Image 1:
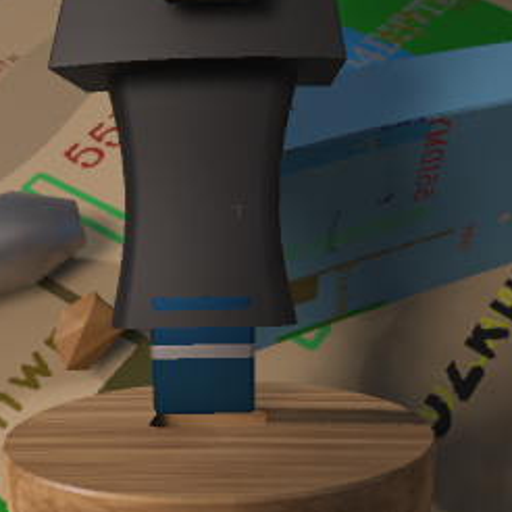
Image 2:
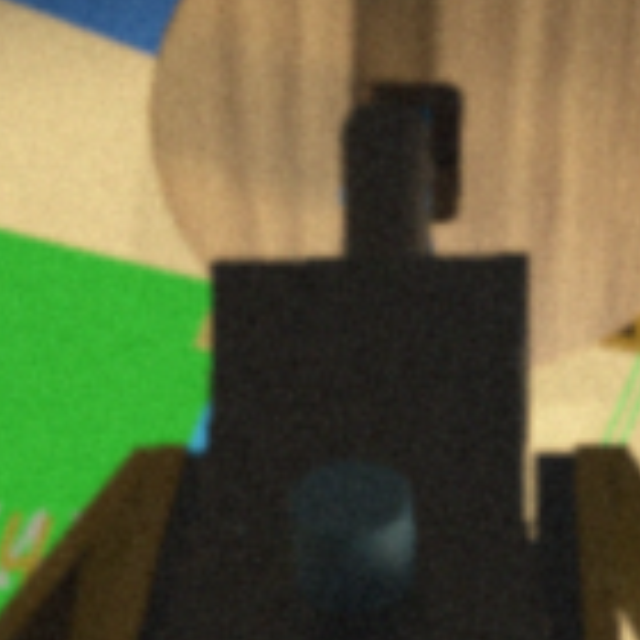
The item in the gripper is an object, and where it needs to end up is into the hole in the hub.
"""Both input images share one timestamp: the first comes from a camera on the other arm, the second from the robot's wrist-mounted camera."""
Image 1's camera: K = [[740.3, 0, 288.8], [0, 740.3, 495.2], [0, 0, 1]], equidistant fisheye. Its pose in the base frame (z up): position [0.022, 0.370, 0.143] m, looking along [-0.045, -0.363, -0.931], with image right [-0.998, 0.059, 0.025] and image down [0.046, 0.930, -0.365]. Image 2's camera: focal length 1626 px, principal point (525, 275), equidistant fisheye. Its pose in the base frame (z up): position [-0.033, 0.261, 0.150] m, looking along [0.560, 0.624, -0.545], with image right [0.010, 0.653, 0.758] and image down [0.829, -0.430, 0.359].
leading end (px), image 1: (205, 406)
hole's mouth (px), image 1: (209, 418)
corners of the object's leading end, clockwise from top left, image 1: (162, 400), (252, 399), (252, 413), (155, 414)
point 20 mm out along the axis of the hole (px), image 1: (206, 225)
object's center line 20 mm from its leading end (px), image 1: (201, 216)
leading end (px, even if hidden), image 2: (391, 165)
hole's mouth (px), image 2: (412, 154)
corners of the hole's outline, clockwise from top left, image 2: (363, 80), (464, 83), (459, 225), (364, 222)
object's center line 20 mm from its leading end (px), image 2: (385, 314)
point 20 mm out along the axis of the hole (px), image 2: (399, 300)
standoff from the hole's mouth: 0.9 mm
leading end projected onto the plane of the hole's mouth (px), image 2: (391, 160)
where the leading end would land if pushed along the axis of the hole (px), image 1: (205, 414)
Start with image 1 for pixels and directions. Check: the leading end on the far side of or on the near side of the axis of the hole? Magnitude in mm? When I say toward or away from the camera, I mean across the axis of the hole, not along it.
1.6 mm to the far side
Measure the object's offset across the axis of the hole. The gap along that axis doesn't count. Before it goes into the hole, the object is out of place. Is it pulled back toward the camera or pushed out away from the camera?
Pushed out
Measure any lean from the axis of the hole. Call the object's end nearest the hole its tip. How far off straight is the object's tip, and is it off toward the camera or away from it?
2°, away from the camera
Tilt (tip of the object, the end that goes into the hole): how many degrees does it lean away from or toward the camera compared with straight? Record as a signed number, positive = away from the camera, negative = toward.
2°
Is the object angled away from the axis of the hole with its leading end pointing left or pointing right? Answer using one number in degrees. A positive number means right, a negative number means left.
0
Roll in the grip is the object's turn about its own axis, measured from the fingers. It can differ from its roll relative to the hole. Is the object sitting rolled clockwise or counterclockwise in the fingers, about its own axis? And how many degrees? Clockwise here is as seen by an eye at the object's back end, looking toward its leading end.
0°
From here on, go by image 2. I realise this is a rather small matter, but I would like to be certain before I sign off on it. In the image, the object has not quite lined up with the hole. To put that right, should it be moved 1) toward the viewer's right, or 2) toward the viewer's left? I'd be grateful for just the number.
1
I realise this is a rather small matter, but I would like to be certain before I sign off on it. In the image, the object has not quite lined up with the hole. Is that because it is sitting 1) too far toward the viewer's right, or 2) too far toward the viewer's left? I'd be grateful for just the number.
2
